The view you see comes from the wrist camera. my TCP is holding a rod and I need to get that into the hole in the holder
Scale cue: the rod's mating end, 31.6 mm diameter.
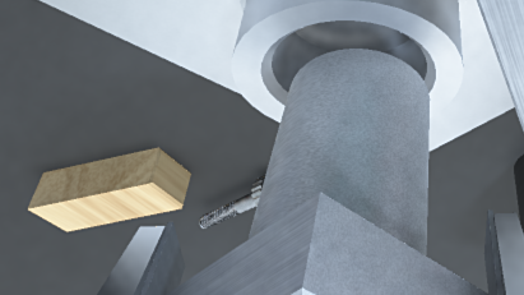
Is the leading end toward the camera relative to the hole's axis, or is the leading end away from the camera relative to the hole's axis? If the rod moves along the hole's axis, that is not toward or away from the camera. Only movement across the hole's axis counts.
Away

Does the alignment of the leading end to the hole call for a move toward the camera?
Yes

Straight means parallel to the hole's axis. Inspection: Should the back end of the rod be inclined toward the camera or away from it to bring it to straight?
The back end should be inclined 11° away from the camera.

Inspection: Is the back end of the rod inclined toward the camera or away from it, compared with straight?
The back end is inclined 11° toward the camera.

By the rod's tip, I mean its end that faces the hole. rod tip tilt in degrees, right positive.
3

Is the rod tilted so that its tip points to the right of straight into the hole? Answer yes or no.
yes

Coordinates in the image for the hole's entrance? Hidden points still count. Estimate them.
(350, 76)

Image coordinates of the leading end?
(360, 101)

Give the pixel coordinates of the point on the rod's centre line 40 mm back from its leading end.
(335, 271)

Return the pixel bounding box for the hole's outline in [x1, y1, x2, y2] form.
[270, 27, 426, 118]

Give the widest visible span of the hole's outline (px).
157 px

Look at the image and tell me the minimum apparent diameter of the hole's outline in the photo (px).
92 px

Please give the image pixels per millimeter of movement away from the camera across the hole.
2.6

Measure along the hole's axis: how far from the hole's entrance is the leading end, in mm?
4 mm

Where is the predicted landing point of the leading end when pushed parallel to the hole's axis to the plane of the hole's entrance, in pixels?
(361, 86)
